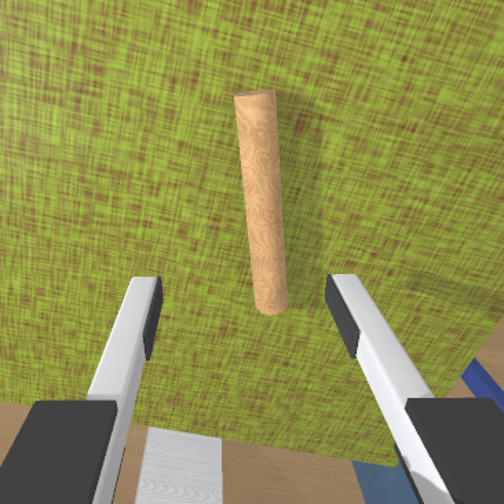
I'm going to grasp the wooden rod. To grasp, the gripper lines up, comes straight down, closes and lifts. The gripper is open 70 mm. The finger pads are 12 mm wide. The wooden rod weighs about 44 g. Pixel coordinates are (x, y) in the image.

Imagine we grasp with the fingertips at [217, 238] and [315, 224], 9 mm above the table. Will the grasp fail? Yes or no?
No
